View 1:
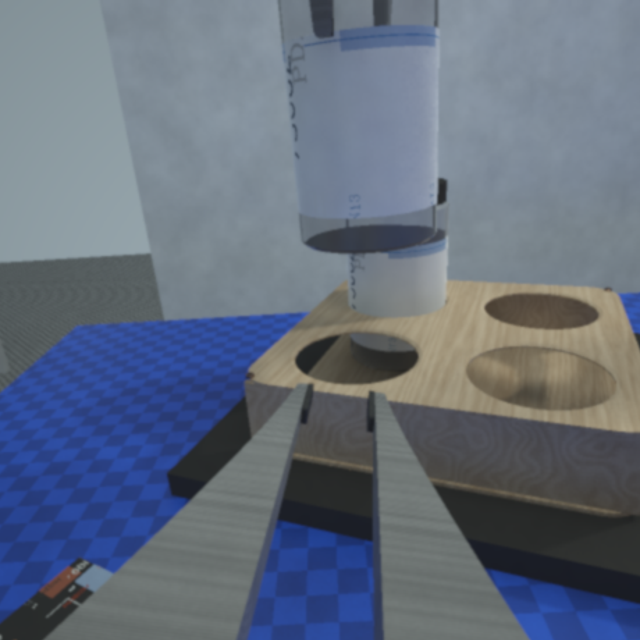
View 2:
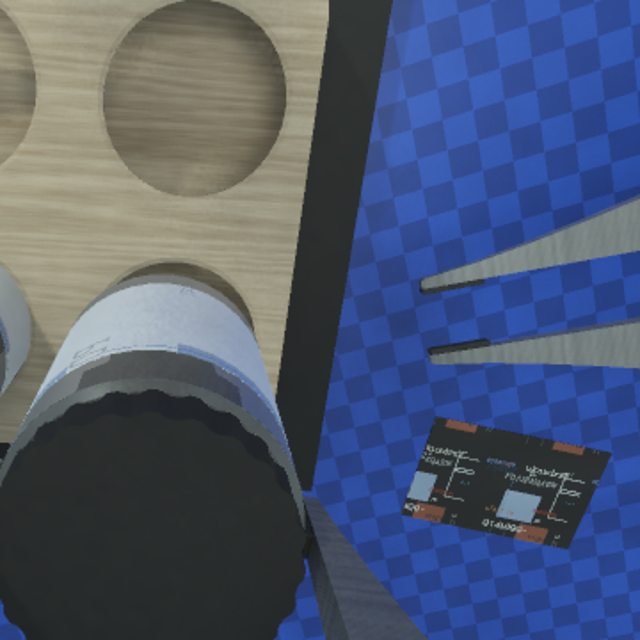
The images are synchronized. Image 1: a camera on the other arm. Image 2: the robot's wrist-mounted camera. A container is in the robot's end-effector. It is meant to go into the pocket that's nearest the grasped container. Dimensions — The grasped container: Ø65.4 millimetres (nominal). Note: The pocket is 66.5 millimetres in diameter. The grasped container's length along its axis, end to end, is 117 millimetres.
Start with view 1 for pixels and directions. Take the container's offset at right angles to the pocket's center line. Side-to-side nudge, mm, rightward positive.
-8.0 mm
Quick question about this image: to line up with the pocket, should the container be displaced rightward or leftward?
It should be displaced leftward.
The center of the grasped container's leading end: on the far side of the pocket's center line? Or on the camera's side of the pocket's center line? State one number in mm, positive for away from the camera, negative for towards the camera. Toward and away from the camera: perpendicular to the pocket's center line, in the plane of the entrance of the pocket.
0.6
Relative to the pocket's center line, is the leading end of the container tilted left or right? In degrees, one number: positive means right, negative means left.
1.1
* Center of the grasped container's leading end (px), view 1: [368, 237]
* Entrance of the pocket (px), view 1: [356, 353]
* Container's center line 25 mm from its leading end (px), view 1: [365, 184]
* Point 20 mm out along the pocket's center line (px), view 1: [354, 319]
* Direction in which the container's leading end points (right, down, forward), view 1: [0.08, 0.90, 0.42]
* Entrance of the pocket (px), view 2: [172, 345]
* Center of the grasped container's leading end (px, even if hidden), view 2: [160, 372]
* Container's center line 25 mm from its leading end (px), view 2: [158, 398]
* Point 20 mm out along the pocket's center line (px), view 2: [171, 358]
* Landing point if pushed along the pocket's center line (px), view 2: [166, 326]
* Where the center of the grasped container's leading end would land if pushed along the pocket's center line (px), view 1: [370, 352]
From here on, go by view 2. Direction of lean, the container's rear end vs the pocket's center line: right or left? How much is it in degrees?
0.4 degrees right
